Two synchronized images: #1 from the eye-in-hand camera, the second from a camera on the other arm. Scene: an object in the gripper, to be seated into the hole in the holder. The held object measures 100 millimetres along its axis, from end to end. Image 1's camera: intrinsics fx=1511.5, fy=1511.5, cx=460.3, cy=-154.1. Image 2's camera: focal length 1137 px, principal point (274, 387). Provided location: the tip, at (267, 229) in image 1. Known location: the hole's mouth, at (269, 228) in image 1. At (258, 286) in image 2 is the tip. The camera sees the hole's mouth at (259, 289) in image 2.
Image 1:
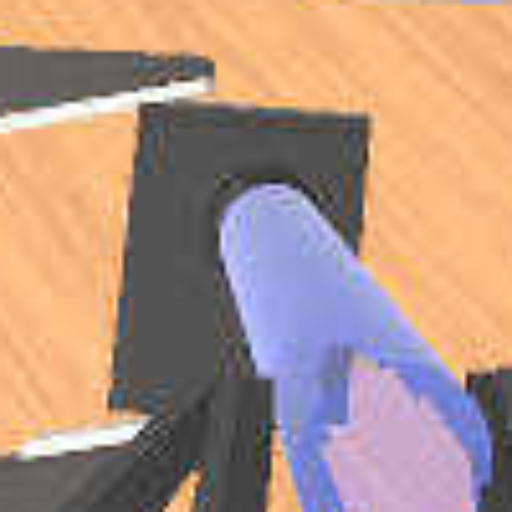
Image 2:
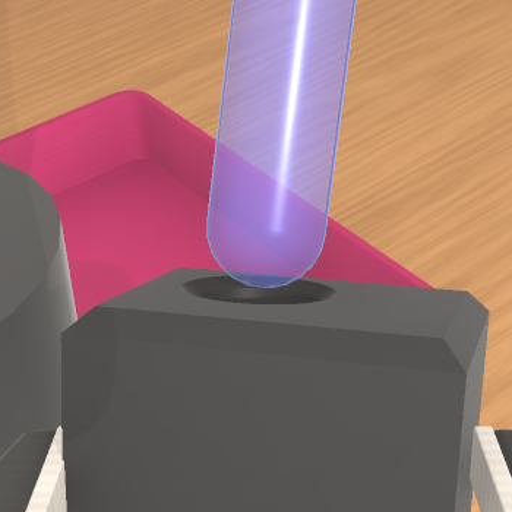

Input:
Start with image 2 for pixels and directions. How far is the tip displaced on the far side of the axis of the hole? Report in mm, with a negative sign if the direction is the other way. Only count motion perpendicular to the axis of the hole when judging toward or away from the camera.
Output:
-0.2

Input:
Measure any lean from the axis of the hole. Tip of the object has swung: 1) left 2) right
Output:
1

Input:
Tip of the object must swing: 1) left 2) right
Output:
2

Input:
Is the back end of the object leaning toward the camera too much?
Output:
No

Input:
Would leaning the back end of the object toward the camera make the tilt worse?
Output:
No
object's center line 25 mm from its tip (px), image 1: (285, 262)
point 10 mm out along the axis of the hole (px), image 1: (264, 236)
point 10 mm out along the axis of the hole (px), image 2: (262, 195)
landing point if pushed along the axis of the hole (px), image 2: (258, 289)
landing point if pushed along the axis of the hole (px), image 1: (267, 228)
